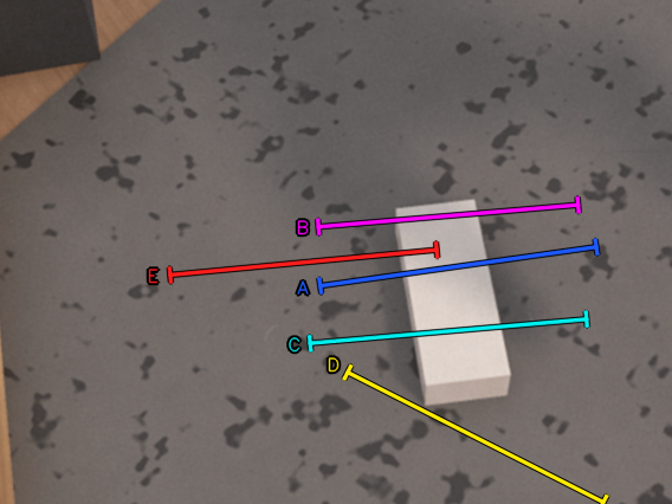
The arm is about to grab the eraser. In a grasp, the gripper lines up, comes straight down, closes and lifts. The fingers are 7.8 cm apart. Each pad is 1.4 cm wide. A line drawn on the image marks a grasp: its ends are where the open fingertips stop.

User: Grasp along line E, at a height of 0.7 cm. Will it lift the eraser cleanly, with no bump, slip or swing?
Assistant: No
